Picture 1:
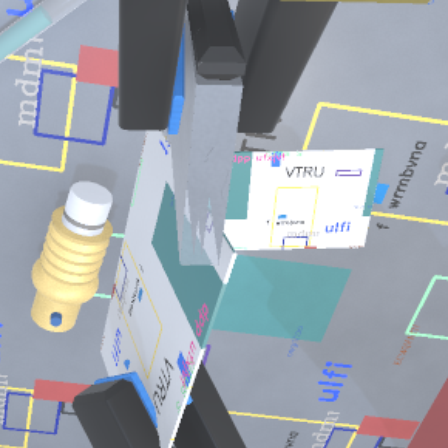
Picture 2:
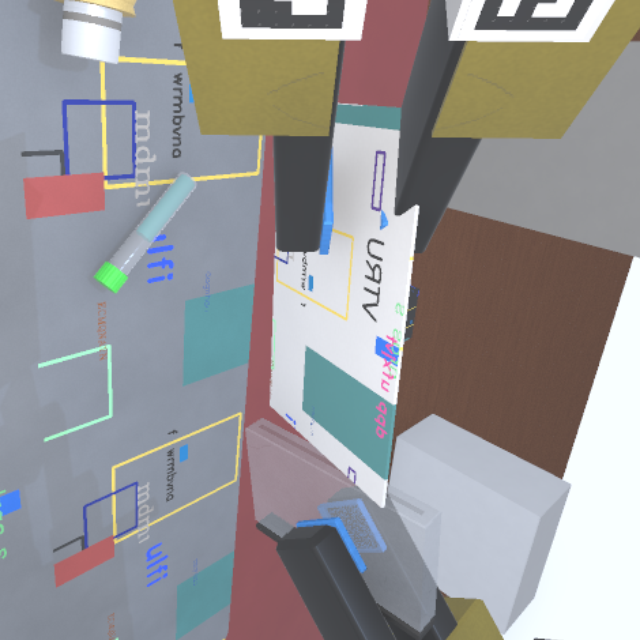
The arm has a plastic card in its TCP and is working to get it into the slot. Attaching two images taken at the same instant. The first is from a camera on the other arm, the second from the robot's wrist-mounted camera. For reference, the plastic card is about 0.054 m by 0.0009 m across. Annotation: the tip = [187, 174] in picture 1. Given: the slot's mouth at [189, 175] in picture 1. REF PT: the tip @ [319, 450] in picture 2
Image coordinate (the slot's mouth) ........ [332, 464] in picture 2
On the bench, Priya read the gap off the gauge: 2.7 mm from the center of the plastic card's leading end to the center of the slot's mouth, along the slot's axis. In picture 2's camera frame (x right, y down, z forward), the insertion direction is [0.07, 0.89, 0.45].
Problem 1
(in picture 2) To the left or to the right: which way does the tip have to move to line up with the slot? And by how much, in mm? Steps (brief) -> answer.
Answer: Tip at [319, 450], slot at [332, 464]
Gap along the axis ≈ 2.7 mm
Pushed straight in, it lands at [320, 458]
Its miss has a component of 12.6 px to the left
Scale that way ≈ 3.81 px/mm
Offset = 12.6 / 3.81 = 3.3 mm
=> Right, 3.3 mm
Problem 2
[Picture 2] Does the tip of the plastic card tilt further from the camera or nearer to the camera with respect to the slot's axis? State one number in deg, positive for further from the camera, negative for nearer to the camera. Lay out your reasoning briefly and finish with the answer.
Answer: Tip at [319, 450]
50 mm back along its center line: [331, 266]
If it were straight, that would be at [310, 273]
The difference has a component of 8.3 px further from the camera
At about 1.62 px/mm, that's 8.3 / 1.62 = 5.1 mm
Its tail end leans asin(5.1 / 50) = 6° that way, so its tip points nearer to the camera
=> -6
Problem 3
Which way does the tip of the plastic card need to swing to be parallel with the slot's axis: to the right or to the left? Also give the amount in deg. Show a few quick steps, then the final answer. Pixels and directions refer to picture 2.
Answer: Tip at [319, 450]
50 mm back along its center line: [331, 266]
If it were straight, that would be at [310, 273]
The difference has a component of 21.4 px to the right
At about 4.35 px/mm, that's 21.4 / 4.35 = 4.9 mm
Its tail end leans asin(4.9 / 50) = 6° that way, so its tip points to the left
=> Right, 6°
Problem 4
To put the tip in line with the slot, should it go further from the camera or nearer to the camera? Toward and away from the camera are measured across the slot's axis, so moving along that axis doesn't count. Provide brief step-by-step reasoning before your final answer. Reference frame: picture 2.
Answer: Picture 2: tip at [319, 450], slot at [332, 464]
Picture 1: tip at [187, 174], slot at [189, 175]
Let g be the gap along the axis, d the offset away from picture 2's camera, and s the offset to the right in picture 2
s ≈ -3.3 mm
In picture 2 it looks 3.8 mm out along the axis: 0.77 g + 0.63 d + 0.01 s = 3.8
In picture 1 it looks -0.1 mm out along the axis: 0.84 g - 0.32 d + 0.44 s = -0.1
Solving: g = 2.7 mm, d = 2.8 mm
=> Nearer
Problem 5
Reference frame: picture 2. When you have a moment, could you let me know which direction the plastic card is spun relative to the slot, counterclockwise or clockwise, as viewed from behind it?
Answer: Clockwise
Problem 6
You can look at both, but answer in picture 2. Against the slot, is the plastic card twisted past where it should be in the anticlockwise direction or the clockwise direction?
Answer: clockwise
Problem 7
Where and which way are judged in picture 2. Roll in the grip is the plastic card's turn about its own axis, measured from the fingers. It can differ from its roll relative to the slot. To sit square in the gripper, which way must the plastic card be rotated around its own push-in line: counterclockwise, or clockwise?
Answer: It must be rotated clockwise, by 30 degrees.
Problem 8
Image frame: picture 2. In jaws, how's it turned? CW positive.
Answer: -30°
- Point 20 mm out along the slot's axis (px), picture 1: [182, 248]
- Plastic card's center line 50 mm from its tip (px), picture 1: [146, 333]
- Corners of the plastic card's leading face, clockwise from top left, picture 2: [271, 408], [274, 407], [380, 504], [377, 505]
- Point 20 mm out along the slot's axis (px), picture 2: [330, 400]
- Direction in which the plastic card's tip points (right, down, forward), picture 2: [-0.03, 0.93, 0.36]
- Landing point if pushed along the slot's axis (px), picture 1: [188, 164]
